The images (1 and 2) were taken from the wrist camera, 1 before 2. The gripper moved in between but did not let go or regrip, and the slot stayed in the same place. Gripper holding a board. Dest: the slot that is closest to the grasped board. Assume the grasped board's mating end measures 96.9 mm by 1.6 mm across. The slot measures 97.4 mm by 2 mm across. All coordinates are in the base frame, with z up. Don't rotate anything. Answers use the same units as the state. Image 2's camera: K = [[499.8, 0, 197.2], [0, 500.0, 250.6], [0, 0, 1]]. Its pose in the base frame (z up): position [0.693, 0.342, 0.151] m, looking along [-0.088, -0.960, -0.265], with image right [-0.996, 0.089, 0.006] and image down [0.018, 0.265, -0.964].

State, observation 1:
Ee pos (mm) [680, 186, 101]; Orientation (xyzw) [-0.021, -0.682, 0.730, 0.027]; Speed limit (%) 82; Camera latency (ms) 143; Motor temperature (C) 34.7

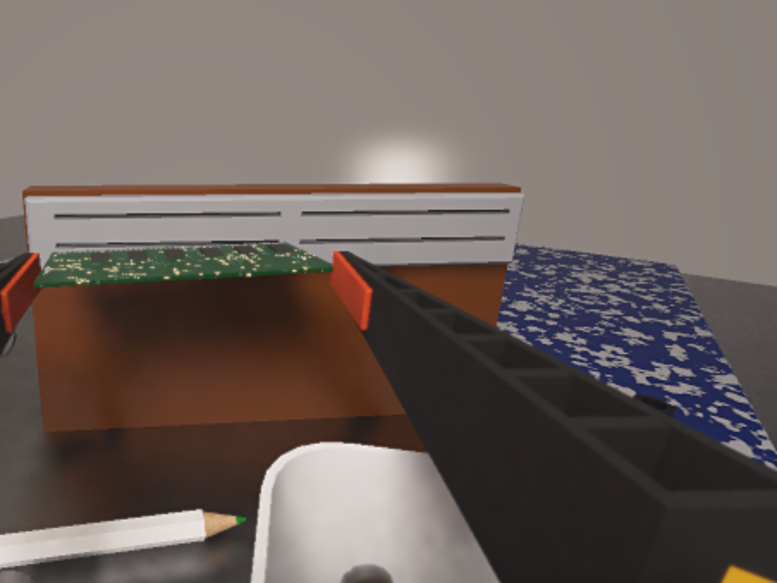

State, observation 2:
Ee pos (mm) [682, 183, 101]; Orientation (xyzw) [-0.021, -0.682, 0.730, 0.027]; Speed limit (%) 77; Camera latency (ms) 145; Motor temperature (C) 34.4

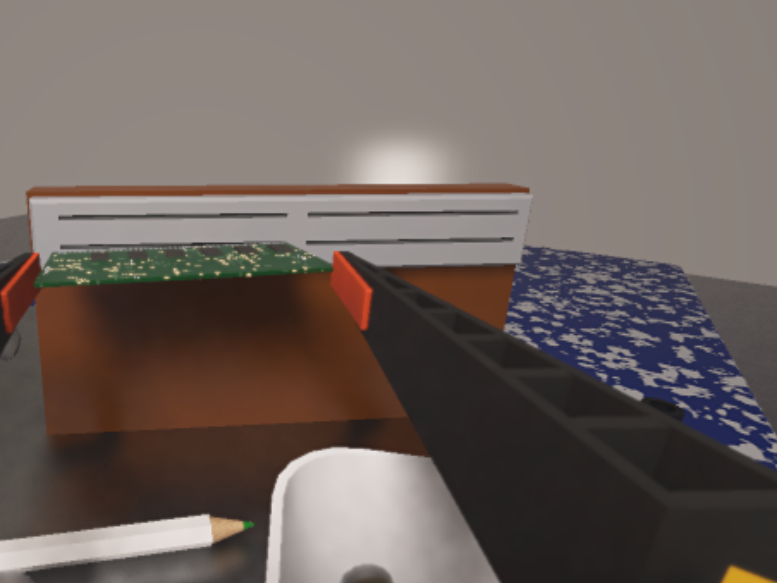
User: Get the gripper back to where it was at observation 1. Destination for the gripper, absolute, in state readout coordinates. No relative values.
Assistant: [680, 186, 101]
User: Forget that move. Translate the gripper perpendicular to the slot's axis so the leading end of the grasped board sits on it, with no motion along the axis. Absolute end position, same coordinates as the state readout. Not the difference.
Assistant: [681, 183, 100]
